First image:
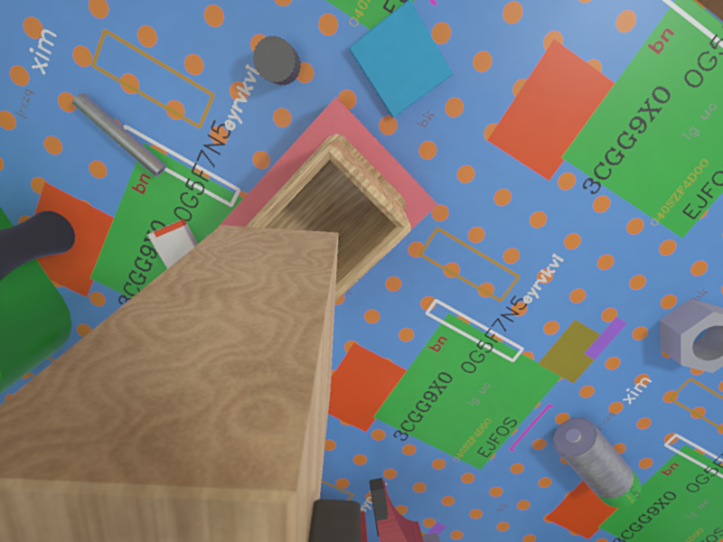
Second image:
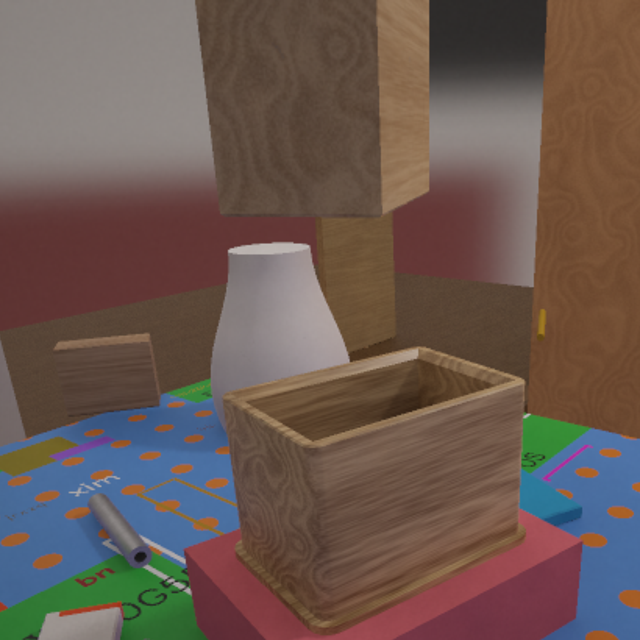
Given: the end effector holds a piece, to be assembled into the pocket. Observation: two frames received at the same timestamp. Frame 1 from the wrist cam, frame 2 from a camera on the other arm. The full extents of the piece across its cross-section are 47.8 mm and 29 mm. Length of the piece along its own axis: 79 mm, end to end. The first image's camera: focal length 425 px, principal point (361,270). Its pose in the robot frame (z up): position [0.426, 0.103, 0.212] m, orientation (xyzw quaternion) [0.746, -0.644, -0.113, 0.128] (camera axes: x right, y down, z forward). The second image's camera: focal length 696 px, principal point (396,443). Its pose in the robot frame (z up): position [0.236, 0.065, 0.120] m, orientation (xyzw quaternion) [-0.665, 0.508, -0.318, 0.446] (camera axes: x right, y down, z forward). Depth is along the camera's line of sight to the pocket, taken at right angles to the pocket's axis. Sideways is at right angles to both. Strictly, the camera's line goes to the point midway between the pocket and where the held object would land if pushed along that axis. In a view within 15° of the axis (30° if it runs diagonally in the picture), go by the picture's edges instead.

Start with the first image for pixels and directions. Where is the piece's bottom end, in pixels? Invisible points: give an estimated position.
(280,314)

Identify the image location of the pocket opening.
(312,246)

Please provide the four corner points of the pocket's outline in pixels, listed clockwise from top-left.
(329,159), (397,228), (298,321), (230,263)

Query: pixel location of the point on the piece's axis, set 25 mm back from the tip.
(260,365)

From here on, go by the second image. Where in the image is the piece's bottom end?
(338,203)

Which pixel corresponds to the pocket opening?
(375,386)

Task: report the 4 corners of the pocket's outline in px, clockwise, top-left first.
(242,394), (417,351), (504,379), (316,436)

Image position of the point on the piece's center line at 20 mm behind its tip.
(333,92)

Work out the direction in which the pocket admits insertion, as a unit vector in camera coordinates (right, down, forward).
[0.03, 0.92, 0.40]

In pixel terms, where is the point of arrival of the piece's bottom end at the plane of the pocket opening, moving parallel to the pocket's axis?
(350,396)

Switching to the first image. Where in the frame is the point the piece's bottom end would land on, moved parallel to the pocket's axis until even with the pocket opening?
(301,265)

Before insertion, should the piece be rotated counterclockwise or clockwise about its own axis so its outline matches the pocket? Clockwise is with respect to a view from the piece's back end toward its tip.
clockwise

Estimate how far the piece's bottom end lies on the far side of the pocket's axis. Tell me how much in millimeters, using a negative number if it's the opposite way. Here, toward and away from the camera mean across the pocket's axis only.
8.3

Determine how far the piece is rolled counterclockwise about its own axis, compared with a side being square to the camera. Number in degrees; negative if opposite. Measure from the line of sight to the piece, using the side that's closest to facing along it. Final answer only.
19

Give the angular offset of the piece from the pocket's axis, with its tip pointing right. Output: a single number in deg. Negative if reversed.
-1

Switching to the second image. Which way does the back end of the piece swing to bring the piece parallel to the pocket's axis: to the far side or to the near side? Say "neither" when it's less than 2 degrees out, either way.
neither

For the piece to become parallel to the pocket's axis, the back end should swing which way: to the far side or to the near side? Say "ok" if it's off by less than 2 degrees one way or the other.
ok
